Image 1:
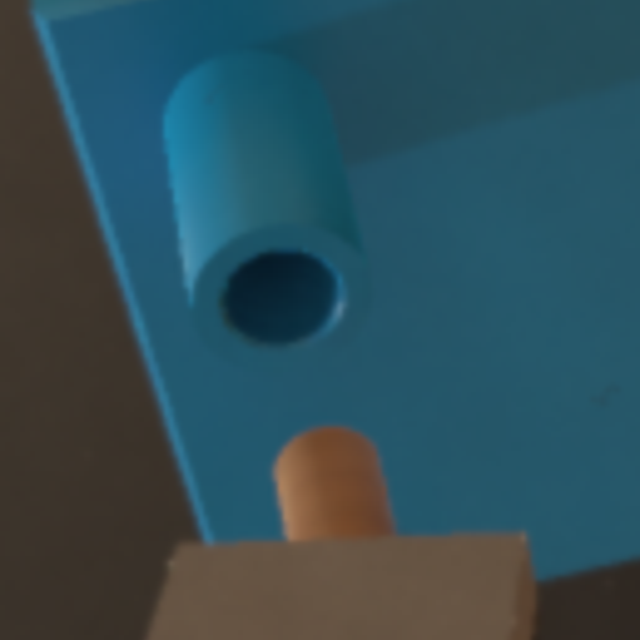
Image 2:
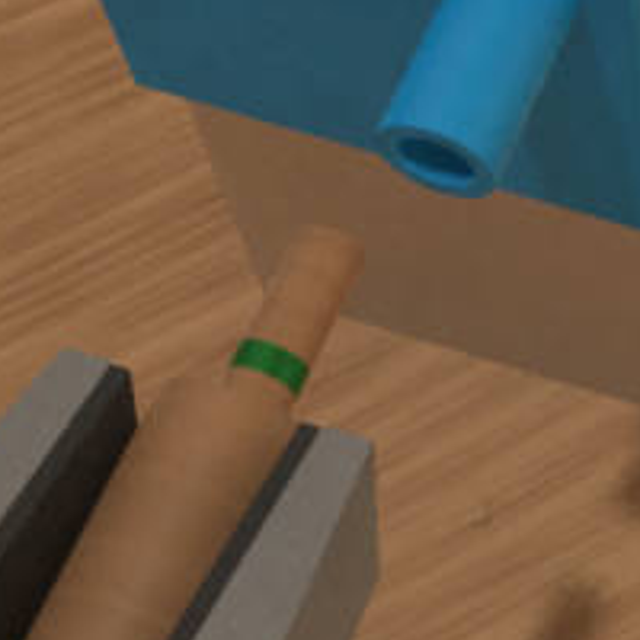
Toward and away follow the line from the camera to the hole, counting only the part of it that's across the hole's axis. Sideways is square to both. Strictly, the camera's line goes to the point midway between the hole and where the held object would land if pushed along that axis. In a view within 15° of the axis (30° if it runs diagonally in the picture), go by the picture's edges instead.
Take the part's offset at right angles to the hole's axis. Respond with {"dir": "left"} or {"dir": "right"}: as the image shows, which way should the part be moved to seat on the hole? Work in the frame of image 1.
{"dir": "left"}
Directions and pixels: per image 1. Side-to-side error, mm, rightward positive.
0.6 mm
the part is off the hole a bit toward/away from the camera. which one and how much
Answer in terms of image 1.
away, 4.9 mm
